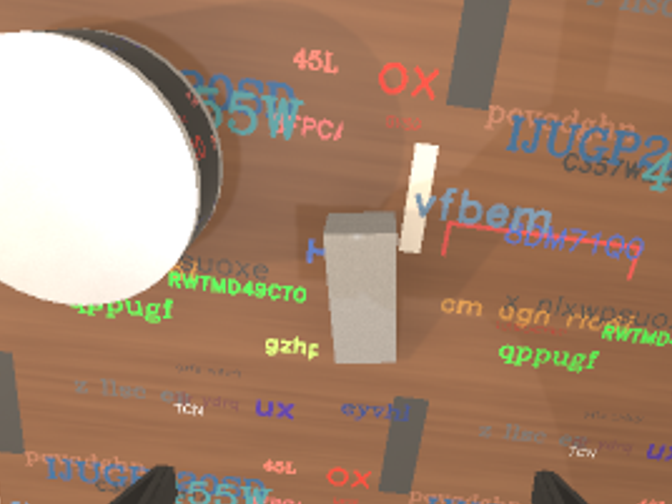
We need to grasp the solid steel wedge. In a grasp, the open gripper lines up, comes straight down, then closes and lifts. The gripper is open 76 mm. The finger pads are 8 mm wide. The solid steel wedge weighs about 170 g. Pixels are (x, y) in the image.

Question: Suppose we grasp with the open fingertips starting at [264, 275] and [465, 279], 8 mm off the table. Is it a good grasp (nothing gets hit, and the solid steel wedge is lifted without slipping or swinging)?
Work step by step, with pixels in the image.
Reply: Way in: clear.
The fingers overlap it by 10 mm from their tips.
Width at the pads: 24 mm
Once gripped, the pads press on it head-on.
Weight: about 170 g
Center of mass: [362, 279], 1 mm horizontally from the middle of where it's gripped
The pads can hold that.
Answer: Yes.
